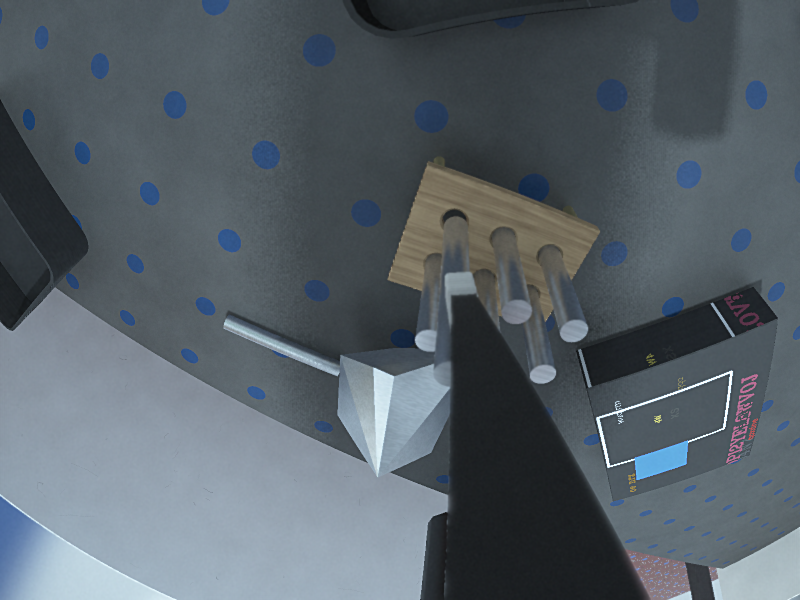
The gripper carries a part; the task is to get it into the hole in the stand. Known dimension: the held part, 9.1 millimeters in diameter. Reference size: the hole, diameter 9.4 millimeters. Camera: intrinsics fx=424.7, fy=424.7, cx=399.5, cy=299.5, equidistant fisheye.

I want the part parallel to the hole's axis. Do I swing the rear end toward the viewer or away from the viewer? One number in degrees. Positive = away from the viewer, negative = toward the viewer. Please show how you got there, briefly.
Tip at (455, 227)
20 mm back along its center line: (455, 255)
If it were straight, that would be at (455, 253)
The difference has a component of 1.7 px away from the viewer
At about 2.6 px/mm, that's 1.7 / 2.6 = 0.7 mm
Its rear end leans asin(0.7 / 20) = 2° that way, so its tip points toward the viewer
So: -2

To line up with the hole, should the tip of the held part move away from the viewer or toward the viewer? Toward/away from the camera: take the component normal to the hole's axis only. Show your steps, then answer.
Tip at (455, 227), hole at (454, 221)
Gap along the axis ≈ 3.3 mm
Pushed straight in, it lands at (455, 223)
Its miss has a component of 1.8 px away from the viewer
Scale that way ≈ 2.36 px/mm
Offset = 1.8 / 2.36 = 0.8 mm
So: toward
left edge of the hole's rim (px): (442, 221)
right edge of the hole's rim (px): (466, 222)
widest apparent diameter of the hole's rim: 25 px
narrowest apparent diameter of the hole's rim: 22 px
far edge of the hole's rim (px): (454, 232)
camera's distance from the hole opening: 16.2 cm
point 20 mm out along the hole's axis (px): (453, 247)
